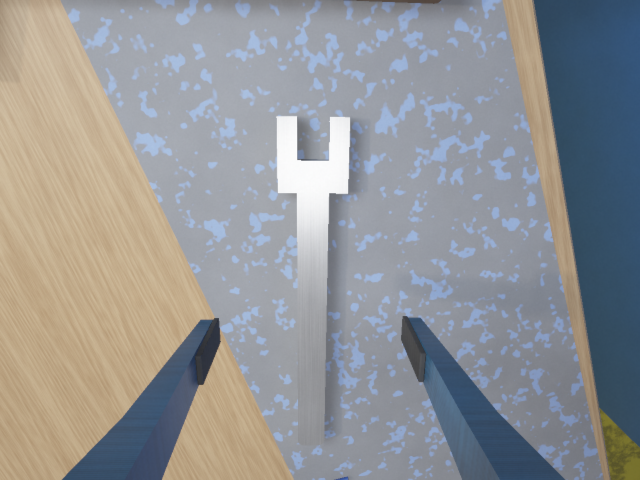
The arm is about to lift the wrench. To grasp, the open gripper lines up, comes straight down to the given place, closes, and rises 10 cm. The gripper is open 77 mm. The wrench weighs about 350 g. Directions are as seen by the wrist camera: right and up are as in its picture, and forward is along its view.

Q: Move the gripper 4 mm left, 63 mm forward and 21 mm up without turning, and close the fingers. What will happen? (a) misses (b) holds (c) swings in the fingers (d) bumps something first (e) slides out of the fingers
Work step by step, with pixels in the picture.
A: Open fingertips: (240, 269) and (373, 268)
Their height above the table: 13 mm
Way in: clear.
Between the pads: nothing. They close 3 mm short of it.
Answer: a
